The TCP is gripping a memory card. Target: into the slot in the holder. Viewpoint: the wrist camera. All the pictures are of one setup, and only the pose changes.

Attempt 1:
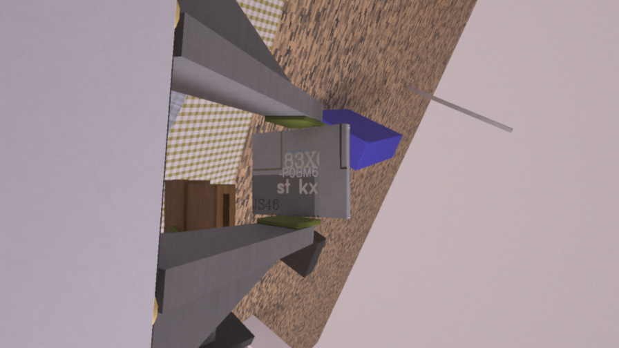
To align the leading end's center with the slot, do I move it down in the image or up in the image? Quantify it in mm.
down, 18.4 mm
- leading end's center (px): [254, 174]

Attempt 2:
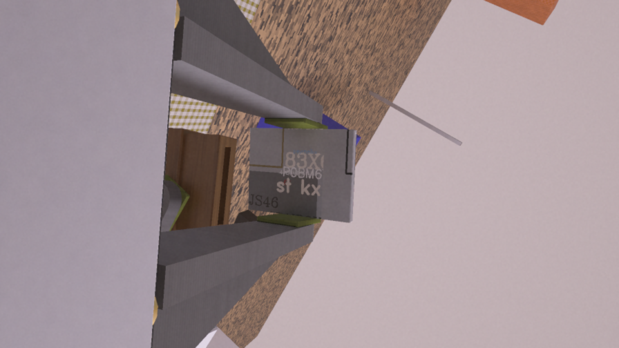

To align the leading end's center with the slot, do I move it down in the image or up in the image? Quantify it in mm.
down, 5.8 mm
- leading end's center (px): [250, 168]

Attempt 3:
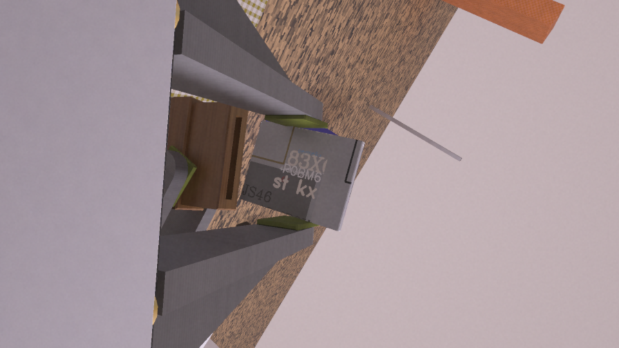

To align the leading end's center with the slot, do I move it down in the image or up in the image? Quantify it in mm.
up, 0.3 mm
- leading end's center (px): [252, 159]

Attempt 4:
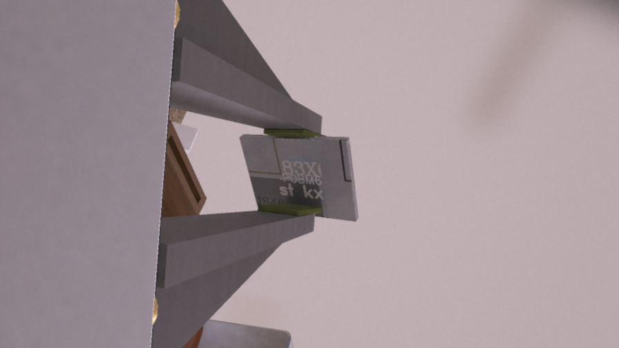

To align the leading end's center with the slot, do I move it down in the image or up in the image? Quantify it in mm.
up, 1.4 mm
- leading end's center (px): [250, 173]

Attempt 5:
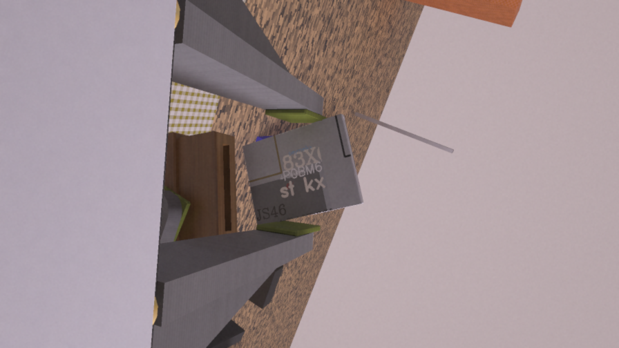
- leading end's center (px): [251, 185]

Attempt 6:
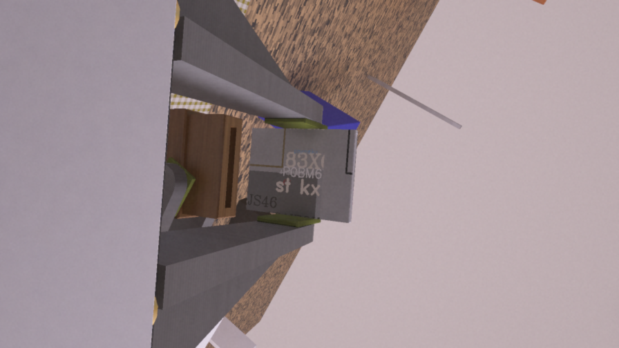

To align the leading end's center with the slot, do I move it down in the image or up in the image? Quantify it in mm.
0.0 mm
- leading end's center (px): [250, 168]

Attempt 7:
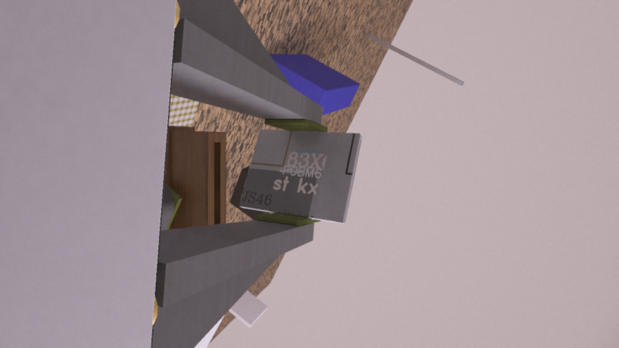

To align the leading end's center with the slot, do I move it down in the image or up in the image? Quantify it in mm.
down, 5.6 mm
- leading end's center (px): [251, 167]
